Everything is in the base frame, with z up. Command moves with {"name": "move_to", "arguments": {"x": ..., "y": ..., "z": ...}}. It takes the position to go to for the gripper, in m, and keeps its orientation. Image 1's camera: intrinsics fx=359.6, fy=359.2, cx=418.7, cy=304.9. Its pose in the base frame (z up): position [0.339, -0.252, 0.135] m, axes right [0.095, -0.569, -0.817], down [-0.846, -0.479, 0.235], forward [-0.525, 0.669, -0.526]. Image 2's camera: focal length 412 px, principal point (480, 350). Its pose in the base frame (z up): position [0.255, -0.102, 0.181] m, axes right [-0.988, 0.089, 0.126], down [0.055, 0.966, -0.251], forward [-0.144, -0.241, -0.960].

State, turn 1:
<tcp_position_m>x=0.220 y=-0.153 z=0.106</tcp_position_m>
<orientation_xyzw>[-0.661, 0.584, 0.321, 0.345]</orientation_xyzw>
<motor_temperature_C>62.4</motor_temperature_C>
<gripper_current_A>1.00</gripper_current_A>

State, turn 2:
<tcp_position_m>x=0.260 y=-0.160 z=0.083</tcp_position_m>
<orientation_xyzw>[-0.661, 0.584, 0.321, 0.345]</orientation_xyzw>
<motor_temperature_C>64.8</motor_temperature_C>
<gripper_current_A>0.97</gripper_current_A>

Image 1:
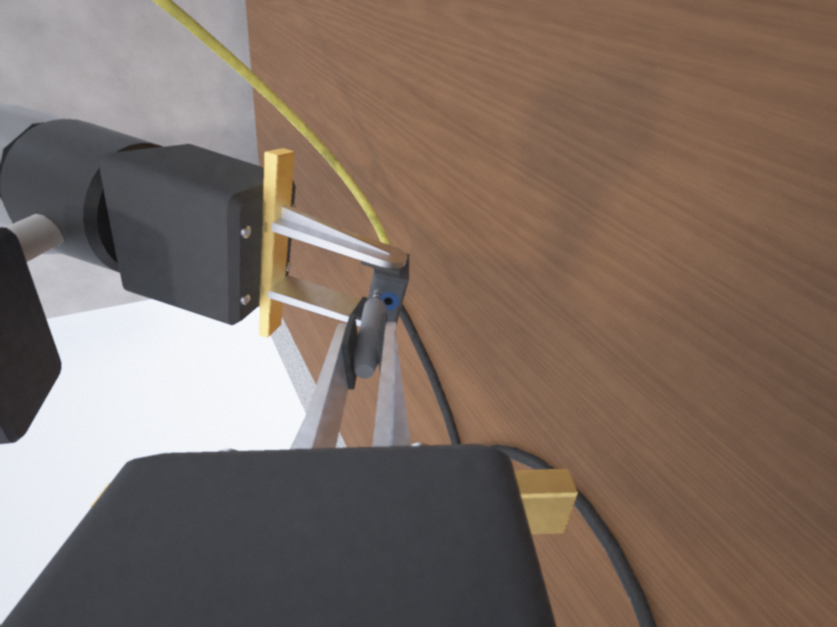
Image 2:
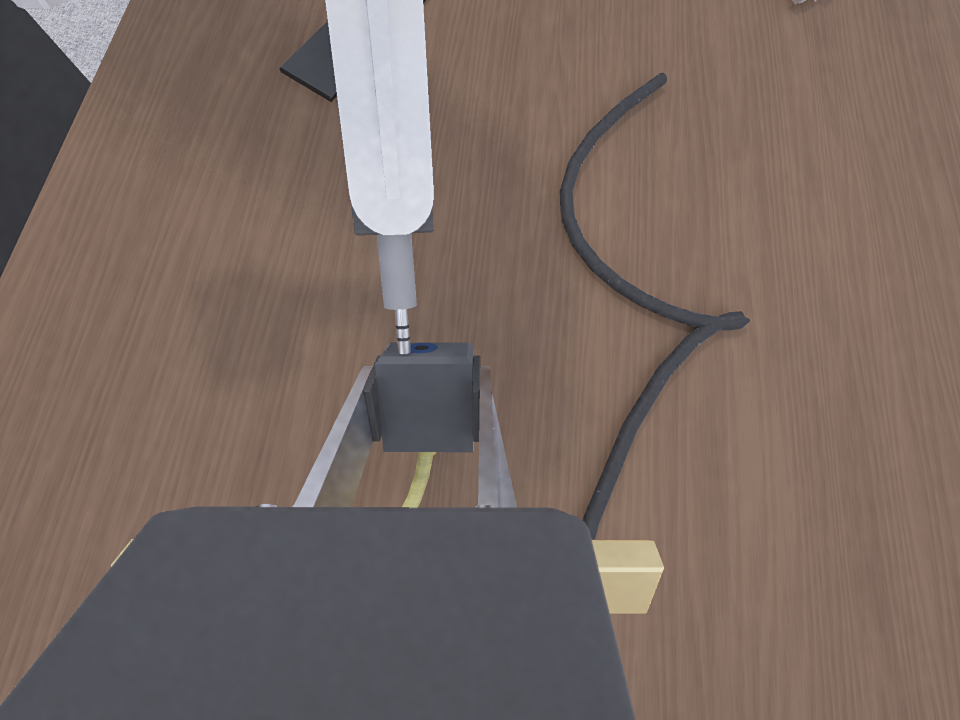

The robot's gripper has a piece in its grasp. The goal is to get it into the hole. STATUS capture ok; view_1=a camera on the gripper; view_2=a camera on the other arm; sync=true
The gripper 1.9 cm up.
{"name": "move_to", "arguments": {"x": 0.260, "y": -0.160, "z": 0.102}}
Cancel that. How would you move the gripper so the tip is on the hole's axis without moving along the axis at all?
{"name": "move_to", "arguments": {"x": 0.255, "y": -0.163, "z": 0.079}}
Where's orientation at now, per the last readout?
[-0.661, 0.584, 0.321, 0.345]
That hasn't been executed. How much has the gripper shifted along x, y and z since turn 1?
x=0.040 y=-0.007 z=-0.023
